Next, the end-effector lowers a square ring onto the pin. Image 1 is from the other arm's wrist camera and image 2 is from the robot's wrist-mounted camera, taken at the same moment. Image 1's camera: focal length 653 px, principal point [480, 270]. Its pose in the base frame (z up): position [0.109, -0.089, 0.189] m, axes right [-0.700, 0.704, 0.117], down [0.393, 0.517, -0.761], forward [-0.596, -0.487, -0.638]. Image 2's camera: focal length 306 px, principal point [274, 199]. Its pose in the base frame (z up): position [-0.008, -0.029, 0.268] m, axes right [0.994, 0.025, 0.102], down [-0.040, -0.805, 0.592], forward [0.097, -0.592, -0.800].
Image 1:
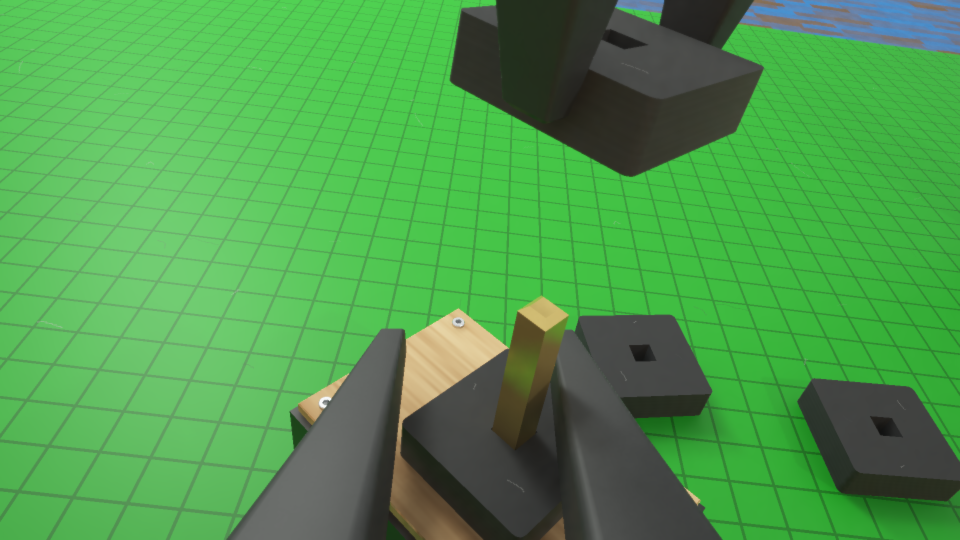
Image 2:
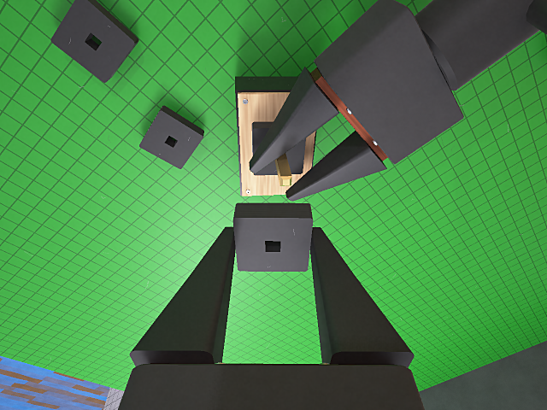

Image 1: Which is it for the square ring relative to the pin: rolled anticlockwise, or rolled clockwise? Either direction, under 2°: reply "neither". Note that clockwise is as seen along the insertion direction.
neither
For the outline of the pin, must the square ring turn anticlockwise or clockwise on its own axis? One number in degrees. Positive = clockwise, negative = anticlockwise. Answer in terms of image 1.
1
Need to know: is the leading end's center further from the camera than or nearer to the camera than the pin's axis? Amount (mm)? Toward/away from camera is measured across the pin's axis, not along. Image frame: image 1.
further, 14.8 mm
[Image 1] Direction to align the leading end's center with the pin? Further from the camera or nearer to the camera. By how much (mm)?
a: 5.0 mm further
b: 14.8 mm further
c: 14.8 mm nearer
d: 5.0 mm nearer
c
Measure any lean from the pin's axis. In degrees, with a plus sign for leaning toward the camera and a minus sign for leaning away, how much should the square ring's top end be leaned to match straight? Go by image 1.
+5°
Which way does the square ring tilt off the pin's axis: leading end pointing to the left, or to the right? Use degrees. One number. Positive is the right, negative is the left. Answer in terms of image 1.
-3
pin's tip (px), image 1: [544, 307]
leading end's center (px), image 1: [596, 107]
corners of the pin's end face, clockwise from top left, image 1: [529, 306], [543, 297], [559, 308], [545, 318]
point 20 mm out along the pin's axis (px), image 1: [563, 232]
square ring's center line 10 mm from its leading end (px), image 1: [612, 55]
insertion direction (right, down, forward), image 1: [-0.12, 0.76, 0.64]
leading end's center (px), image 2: [273, 230]
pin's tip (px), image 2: [286, 182]
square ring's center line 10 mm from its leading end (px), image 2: [272, 242]
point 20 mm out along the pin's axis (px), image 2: [290, 199]
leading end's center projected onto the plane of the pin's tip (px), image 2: [267, 192]
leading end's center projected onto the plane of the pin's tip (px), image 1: [556, 265]
